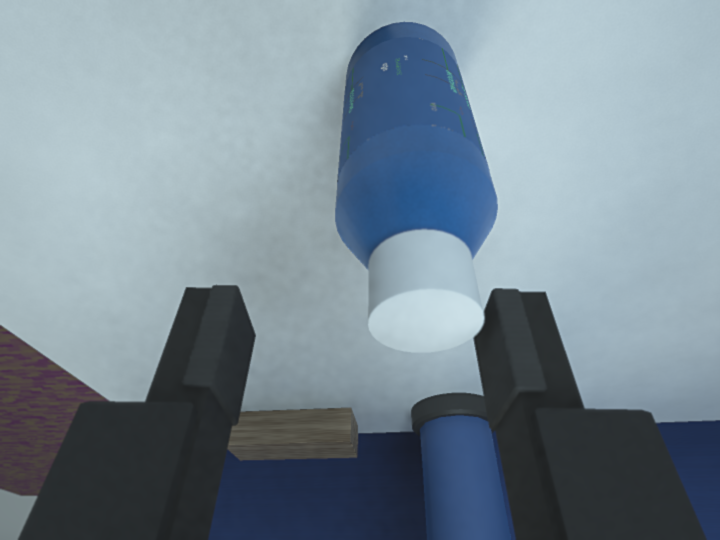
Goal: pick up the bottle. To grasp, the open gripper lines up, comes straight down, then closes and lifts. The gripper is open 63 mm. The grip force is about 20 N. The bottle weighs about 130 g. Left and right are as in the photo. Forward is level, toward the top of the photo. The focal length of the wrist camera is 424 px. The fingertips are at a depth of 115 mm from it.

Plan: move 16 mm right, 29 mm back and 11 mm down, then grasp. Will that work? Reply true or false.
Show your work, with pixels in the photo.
Open fingertips: (317, 334) and (504, 337)
Their height above the table: 106 mm
Way in: clear.
Between the pads: nothing. They close 11 mm to the side of it.
Answer: false

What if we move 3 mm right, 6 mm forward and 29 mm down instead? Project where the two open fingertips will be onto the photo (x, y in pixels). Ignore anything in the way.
(273, 222) and (480, 224)
